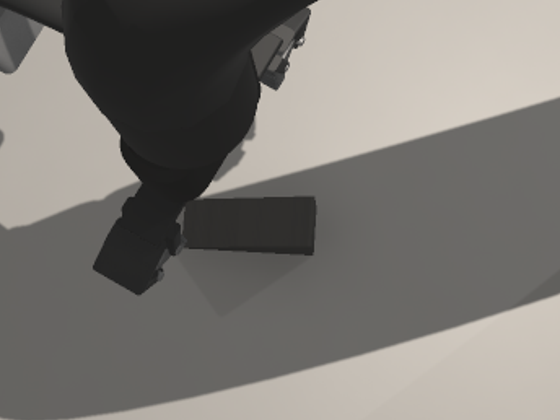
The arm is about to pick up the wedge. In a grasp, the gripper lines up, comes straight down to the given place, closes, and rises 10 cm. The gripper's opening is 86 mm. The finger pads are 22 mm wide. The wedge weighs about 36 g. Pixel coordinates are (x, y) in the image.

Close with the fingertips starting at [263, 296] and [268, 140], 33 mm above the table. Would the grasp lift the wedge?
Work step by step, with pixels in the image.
Way in: clear.
Between the pads: nothing. They close 4 mm short of it.
Answer: No.
